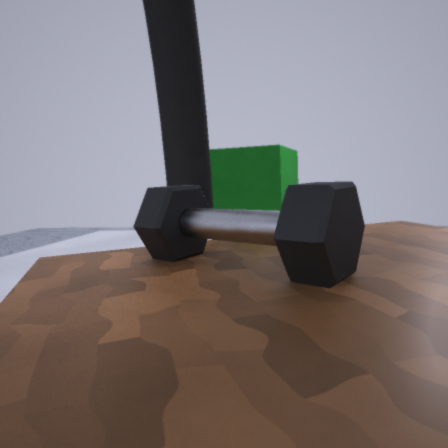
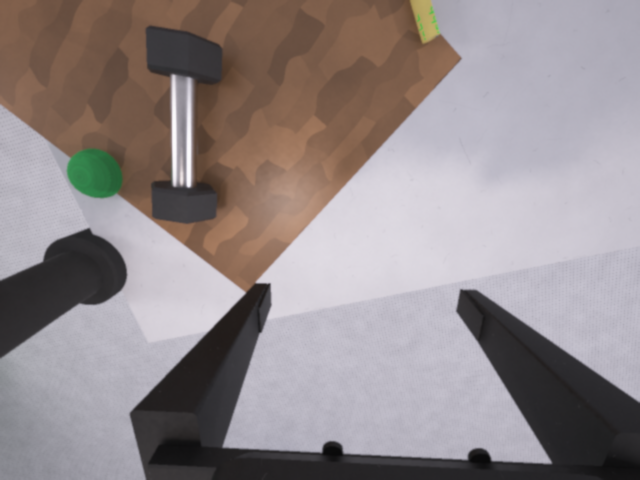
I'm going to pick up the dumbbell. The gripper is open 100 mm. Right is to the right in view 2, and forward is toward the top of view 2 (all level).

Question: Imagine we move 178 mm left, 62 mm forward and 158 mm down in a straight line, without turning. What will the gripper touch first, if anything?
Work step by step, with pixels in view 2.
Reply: Path of the gripper's tip: (363, 297) to (170, 158)
Height above the table: 192 mm to 33 mm
Nothing is in the way.
Answer: Nothing
